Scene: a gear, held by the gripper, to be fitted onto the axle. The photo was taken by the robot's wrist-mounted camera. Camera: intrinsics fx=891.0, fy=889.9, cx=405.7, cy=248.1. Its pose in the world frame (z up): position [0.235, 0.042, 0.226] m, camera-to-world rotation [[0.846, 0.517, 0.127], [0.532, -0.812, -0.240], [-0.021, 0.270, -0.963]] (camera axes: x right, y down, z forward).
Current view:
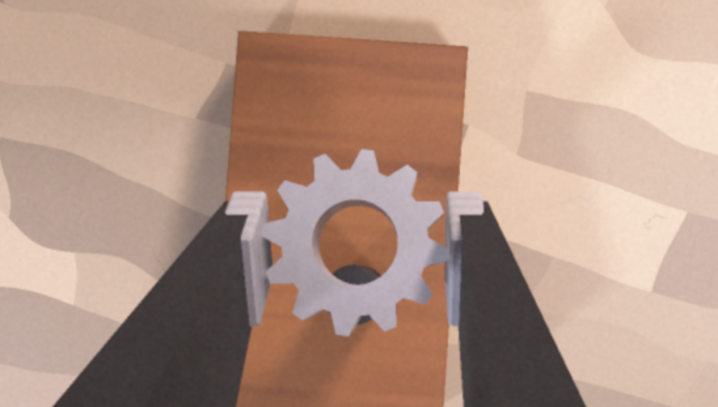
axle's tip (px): (353, 295)
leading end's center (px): (359, 245)
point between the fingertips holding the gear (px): (357, 234)
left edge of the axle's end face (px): (327, 295)
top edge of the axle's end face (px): (353, 269)
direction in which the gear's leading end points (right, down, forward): [0.00, 0.04, 1.00]
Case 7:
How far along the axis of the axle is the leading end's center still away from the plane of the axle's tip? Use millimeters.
Unclear from nearly end-on: probably 10 to 28 mm. A side view would settle it.
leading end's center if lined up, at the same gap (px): (346, 297)
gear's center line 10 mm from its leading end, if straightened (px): (355, 243)
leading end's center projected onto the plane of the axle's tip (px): (364, 248)
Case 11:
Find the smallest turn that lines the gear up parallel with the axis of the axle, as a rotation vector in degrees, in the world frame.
[0, 0, 0]
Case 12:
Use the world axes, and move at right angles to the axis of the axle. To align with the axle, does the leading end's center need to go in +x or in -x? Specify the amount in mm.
2.7 mm +x
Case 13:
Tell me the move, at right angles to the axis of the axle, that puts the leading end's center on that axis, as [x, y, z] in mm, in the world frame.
[2.7, -8.2, 2.6]
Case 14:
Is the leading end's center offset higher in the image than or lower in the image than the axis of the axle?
higher
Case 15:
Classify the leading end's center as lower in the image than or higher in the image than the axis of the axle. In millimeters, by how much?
8.8 mm higher
